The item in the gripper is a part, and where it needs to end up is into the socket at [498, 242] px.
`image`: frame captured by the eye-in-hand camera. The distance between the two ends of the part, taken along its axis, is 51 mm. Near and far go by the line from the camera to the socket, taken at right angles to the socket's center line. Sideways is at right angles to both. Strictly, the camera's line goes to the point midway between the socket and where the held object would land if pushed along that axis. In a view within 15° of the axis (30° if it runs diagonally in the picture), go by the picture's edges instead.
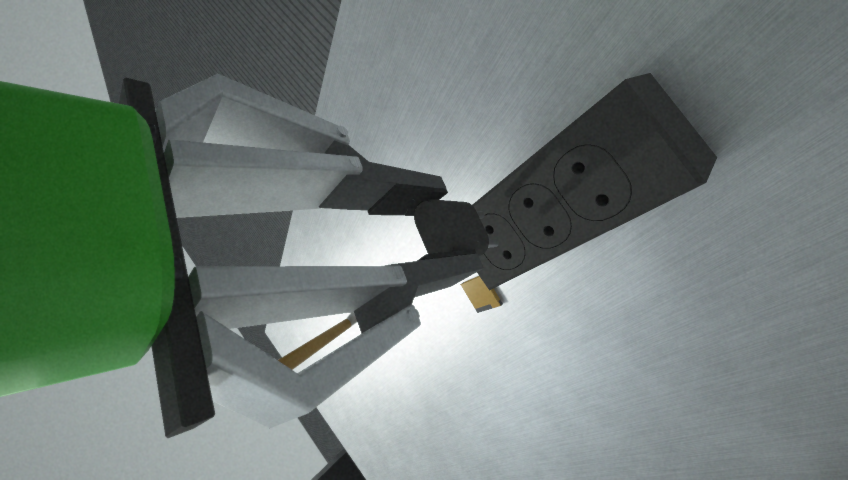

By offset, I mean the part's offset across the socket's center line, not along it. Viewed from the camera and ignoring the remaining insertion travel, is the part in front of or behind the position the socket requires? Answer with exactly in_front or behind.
in_front
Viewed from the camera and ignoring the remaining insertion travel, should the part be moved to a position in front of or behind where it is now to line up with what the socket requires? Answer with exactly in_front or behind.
behind
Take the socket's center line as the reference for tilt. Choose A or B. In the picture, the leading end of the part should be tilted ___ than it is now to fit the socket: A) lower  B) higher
B
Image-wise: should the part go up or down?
Down
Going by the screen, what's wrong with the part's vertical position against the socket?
It's high
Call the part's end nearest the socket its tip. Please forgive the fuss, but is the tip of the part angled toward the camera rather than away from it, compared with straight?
No
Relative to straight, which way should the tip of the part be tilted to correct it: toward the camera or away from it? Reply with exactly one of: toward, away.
toward
